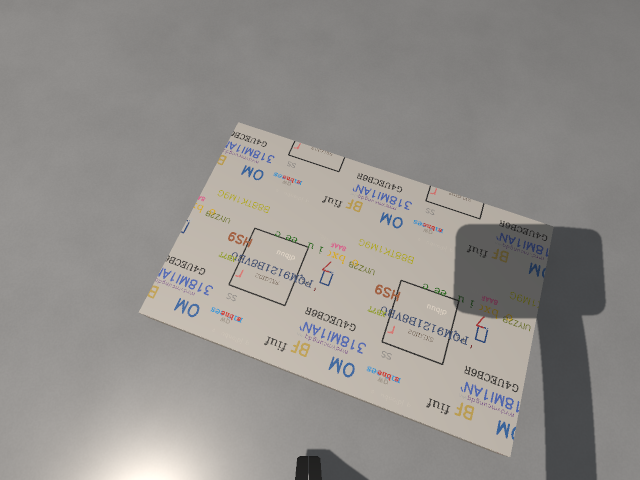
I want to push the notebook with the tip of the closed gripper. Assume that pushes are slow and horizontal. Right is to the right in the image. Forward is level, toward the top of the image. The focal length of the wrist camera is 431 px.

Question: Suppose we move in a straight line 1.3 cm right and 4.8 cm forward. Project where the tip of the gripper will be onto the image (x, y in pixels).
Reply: (341, 329)

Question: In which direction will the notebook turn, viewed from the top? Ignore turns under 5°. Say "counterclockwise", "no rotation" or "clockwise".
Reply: no rotation

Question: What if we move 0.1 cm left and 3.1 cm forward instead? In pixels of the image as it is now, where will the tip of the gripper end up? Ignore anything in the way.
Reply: (307, 372)
